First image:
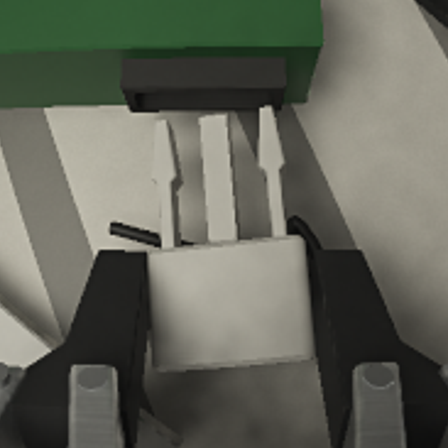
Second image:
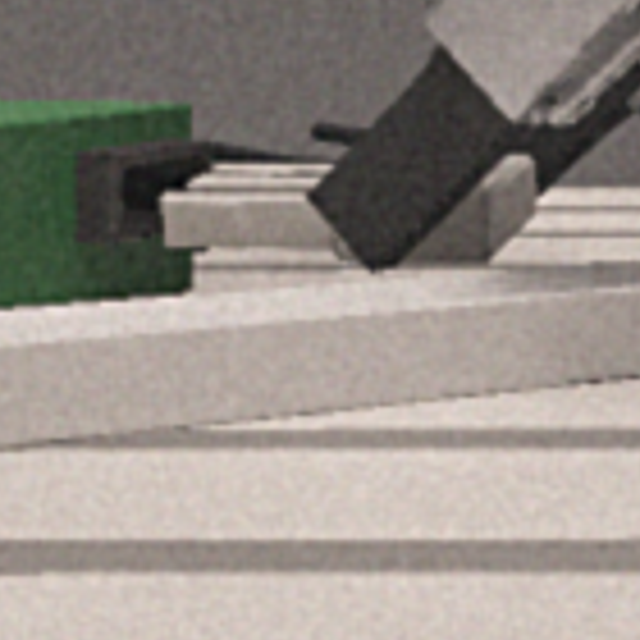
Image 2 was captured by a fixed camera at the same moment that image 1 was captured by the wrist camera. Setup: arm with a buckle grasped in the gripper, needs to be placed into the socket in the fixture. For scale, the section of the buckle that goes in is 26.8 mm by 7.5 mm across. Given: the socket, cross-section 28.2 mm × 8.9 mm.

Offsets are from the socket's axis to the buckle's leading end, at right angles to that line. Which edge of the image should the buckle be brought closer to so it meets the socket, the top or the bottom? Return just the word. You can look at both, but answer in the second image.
top
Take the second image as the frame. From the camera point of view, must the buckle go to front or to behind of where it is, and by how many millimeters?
To front, 2.5 mm
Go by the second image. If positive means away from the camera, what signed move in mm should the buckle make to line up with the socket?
-2.5 mm
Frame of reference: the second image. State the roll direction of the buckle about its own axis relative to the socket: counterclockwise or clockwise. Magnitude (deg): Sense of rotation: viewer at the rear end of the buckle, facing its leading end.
Counterclockwise, 7°
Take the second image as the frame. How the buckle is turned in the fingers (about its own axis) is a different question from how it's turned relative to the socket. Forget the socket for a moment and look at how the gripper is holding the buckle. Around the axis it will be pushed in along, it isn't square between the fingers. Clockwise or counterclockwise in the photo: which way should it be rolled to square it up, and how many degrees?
clockwise, 9 degrees
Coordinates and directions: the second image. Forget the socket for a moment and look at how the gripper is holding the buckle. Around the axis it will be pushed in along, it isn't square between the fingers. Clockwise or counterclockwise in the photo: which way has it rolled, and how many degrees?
counterclockwise, 9 degrees
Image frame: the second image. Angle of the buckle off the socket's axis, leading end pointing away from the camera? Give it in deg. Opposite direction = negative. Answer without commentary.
-4
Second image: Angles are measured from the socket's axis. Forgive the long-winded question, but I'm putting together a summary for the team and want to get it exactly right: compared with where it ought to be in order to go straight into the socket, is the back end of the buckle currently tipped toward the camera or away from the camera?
Away
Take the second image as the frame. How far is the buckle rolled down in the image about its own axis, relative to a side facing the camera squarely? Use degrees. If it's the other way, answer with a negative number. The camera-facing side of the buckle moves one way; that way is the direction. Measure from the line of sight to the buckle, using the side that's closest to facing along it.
13
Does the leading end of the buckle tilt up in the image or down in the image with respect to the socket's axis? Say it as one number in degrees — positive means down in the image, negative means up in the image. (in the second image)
1
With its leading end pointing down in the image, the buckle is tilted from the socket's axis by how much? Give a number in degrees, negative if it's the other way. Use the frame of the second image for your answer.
1
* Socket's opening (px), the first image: [204, 100]
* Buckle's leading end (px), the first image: [215, 120]
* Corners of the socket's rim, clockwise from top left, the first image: [132, 92], [274, 91], [271, 107], [138, 109]
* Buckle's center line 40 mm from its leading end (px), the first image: [231, 316]
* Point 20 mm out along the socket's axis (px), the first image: [203, 195]
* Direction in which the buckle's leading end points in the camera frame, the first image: [-0.08, -0.96, 0.28]
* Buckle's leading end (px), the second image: [193, 204]
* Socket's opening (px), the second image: [165, 190]
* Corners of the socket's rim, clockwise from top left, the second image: [121, 167], [205, 154], [206, 211], [122, 228]
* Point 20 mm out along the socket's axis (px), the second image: [287, 193]
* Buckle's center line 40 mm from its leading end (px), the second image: [449, 206]
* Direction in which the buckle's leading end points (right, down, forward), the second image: [-0.95, -0.01, 0.30]
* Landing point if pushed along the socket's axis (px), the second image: [172, 203]
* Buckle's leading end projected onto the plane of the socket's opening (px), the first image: [215, 104]
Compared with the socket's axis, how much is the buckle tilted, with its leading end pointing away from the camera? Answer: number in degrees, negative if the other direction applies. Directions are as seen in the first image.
1
